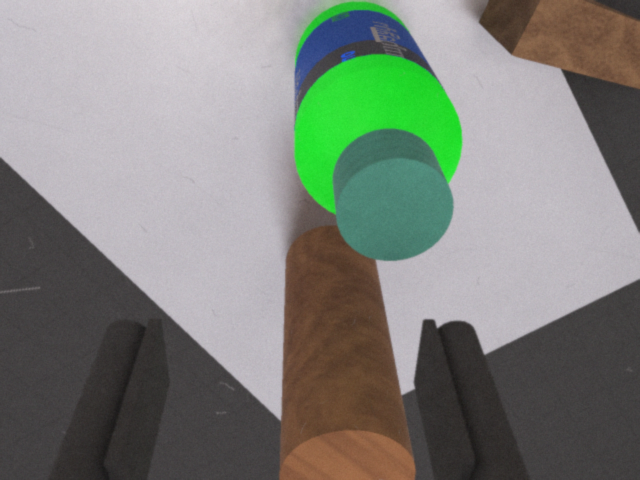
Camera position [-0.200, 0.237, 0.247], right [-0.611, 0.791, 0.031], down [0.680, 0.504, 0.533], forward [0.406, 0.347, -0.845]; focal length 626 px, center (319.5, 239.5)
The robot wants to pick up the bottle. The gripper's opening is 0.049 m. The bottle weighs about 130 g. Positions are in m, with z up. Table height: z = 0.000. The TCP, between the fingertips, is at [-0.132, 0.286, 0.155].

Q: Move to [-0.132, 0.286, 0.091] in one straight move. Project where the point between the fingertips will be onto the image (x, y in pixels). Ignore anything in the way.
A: [294, 194]

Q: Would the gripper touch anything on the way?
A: Yes

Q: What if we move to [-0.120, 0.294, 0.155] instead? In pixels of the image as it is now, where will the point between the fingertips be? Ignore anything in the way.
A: [288, 405]

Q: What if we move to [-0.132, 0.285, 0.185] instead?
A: [284, 476]

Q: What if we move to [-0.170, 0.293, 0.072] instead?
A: [391, 84]

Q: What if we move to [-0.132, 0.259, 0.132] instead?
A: [188, 217]
